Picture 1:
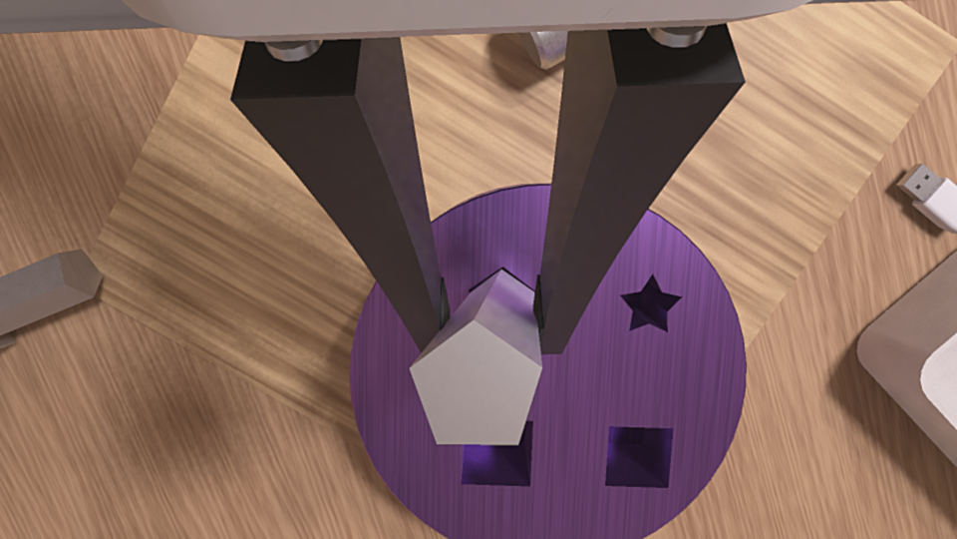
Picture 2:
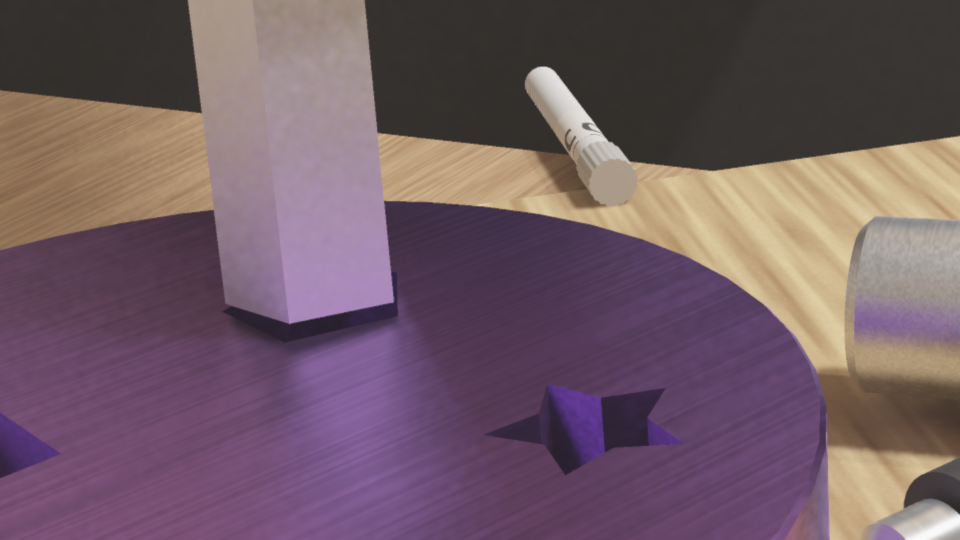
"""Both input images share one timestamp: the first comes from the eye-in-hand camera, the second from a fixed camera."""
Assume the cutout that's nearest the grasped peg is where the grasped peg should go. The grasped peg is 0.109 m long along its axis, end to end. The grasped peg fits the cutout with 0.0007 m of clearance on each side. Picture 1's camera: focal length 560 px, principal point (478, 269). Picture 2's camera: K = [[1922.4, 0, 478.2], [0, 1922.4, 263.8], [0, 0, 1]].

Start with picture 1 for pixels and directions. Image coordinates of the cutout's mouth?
(501, 301)
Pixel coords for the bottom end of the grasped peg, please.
(502, 302)
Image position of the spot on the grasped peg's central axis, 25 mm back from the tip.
(498, 313)
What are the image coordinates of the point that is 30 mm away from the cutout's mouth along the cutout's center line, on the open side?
(504, 321)
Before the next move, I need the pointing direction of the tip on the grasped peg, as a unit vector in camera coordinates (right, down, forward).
[0.09, -0.08, 0.99]
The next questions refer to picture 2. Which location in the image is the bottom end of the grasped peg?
(317, 294)
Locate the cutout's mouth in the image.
(318, 301)
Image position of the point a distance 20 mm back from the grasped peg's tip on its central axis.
(301, 152)
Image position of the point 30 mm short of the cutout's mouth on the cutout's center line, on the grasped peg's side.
(291, 92)
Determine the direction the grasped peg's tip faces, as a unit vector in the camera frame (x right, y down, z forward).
[0.08, 0.96, 0.28]
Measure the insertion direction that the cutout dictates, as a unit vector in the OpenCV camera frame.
[0.09, 0.92, 0.38]
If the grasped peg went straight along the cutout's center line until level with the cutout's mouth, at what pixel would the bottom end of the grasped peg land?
(318, 302)
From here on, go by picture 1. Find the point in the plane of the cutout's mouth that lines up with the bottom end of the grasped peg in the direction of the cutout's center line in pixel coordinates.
(502, 302)
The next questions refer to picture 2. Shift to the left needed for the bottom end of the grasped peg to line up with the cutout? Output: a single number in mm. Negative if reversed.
-0.1
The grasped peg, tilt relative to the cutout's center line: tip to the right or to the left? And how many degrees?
1° left
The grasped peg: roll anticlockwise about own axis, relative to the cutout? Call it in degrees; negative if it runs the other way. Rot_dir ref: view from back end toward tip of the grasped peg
3
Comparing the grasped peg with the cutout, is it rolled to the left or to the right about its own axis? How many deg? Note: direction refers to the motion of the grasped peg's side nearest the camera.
3° right
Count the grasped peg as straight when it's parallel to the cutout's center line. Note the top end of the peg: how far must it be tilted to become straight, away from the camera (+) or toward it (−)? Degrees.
-6°
